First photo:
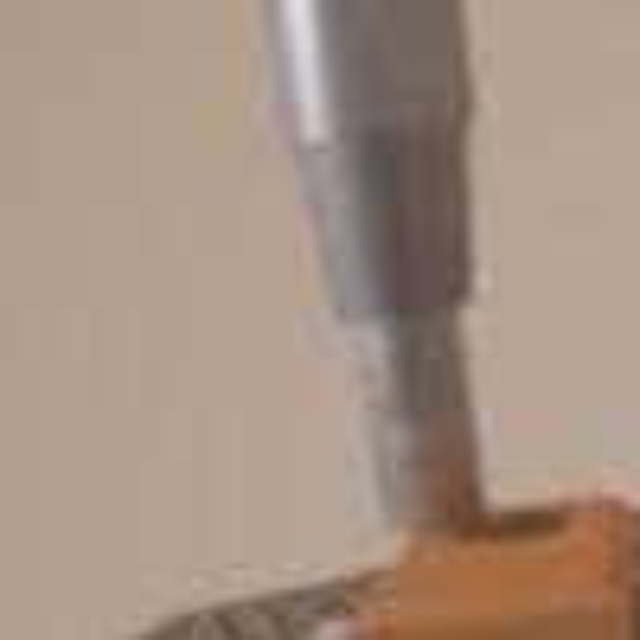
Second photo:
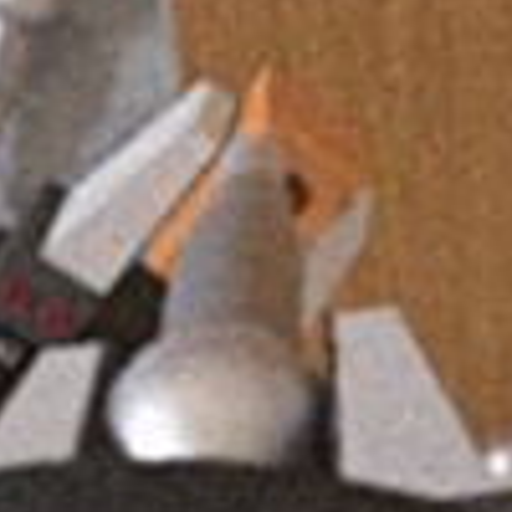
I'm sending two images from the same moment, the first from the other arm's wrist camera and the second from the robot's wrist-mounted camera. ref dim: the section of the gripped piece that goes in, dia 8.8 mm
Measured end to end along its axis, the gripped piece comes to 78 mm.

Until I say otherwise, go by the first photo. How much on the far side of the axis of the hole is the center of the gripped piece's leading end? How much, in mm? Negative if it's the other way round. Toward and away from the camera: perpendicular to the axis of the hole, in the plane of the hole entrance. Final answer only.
4.1

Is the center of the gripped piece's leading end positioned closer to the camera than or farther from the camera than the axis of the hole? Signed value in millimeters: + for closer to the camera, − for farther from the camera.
-4.1

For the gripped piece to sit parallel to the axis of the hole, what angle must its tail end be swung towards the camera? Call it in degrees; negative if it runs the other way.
-1

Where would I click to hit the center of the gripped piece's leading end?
(436, 521)

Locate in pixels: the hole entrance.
(512, 527)

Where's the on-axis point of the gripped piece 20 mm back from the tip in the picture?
(399, 275)

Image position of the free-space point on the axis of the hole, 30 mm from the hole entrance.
(464, 144)

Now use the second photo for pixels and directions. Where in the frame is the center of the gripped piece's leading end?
(253, 161)

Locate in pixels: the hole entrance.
(277, 200)

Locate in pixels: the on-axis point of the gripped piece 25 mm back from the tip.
(244, 238)

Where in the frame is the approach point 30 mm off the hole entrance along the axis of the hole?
(275, 299)

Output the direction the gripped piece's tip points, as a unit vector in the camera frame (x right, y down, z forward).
[-0.03, -0.45, 0.89]

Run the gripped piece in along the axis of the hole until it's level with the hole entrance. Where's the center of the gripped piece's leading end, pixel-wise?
(253, 159)

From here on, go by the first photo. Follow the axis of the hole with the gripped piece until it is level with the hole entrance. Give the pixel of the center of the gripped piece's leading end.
(437, 527)

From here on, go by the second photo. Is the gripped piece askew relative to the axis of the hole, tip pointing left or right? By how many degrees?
1 deg right
